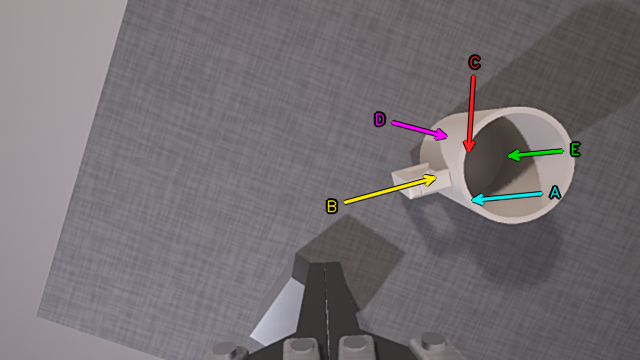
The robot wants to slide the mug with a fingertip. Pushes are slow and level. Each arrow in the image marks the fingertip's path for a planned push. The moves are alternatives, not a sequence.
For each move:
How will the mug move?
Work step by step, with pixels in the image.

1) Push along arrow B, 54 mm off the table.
Center of mass: [472, 162]
Path: [345, 202] to [433, 178]
The line of the push goes through the center of mass.
That leaves almost no lever to turn it.
Answer: It slides along with almost no turn.

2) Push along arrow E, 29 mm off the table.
Center of mass: [472, 162]
Path: [561, 150] to [510, 155]
Looking along the push, its line passes 1 mm right of the center of mass.
That leaves almost no lever to turn it.
Answer: It slides along with almost no turn.
